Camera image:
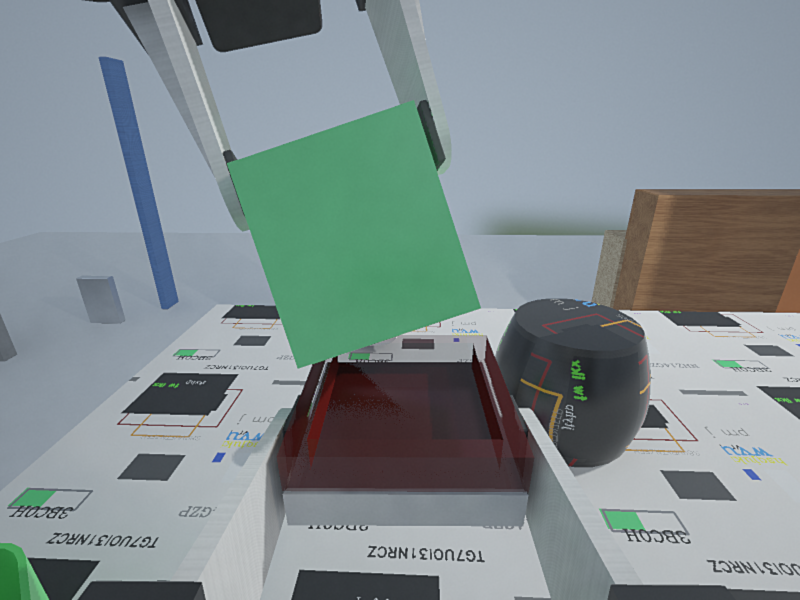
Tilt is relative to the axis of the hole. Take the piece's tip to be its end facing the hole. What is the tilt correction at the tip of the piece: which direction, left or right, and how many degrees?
Left, 18°
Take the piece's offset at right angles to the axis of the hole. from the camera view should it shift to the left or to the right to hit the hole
to the right
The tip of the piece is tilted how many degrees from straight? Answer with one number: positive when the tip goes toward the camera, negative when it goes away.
+21°
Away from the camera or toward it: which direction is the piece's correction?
Toward the camera.
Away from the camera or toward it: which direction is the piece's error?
Away from the camera.
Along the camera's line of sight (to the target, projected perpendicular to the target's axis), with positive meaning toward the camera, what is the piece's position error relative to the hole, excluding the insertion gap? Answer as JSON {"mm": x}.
{"mm": -6.2}
